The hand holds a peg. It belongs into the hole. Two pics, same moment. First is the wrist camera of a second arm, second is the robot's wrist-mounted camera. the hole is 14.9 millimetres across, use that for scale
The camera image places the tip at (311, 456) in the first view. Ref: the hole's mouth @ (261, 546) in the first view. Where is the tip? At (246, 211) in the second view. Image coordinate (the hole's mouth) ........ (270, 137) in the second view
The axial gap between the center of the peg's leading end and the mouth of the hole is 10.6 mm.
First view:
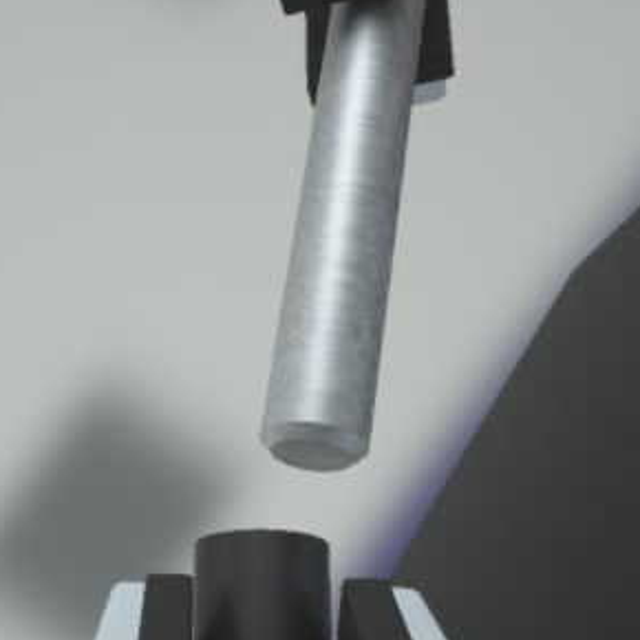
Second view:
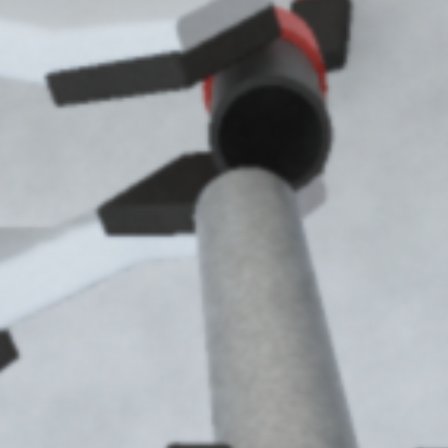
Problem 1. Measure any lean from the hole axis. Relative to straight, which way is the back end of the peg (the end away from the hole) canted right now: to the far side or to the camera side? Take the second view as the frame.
Far side

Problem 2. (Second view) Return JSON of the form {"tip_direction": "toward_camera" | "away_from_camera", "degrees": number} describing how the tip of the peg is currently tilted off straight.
{"tip_direction": "toward_camera", "degrees": 8}
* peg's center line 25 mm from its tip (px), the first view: (336, 288)
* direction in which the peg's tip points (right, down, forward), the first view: [-0.18, 0.93, -0.32]

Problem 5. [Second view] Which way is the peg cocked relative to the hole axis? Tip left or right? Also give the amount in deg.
3° left

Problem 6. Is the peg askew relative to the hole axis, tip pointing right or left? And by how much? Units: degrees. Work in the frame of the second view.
3° left
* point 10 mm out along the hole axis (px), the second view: (272, 156)
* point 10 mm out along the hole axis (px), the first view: (261, 473)
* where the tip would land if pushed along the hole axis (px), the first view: (313, 536)
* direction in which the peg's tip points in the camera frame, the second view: [-0.06, -0.53, 0.85]

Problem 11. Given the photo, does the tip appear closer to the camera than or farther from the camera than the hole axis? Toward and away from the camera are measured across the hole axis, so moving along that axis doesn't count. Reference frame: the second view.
farther

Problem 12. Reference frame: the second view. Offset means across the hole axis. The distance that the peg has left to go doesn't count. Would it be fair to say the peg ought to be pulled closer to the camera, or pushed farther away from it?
pulled
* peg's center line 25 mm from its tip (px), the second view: (261, 303)
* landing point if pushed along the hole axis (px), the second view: (245, 188)
